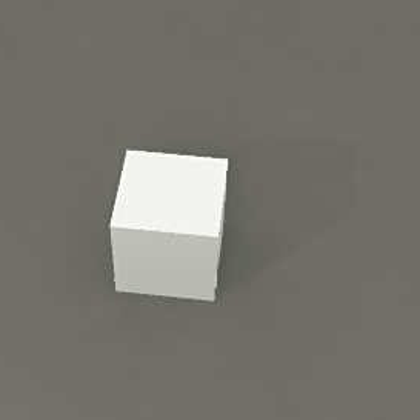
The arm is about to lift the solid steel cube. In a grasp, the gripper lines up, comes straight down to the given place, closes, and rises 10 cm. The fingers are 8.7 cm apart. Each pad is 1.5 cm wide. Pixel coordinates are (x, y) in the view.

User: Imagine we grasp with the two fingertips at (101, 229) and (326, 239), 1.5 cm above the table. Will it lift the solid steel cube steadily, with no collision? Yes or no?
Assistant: Yes
